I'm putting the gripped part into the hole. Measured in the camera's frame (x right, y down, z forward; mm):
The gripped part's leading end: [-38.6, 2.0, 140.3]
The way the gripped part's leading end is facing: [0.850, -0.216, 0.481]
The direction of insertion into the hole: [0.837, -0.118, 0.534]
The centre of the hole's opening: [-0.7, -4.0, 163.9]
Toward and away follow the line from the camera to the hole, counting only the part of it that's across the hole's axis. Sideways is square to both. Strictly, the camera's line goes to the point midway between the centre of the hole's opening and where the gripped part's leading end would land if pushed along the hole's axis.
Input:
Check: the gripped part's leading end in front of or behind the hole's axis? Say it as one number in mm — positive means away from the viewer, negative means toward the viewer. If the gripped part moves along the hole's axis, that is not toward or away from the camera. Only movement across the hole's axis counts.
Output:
+0.5

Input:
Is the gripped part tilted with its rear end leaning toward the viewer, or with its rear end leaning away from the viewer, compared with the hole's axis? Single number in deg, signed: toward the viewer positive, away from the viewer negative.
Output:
-3

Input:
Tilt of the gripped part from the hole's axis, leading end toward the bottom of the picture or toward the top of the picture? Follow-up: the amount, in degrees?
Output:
Up, 6°

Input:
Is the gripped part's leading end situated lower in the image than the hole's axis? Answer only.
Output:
Yes
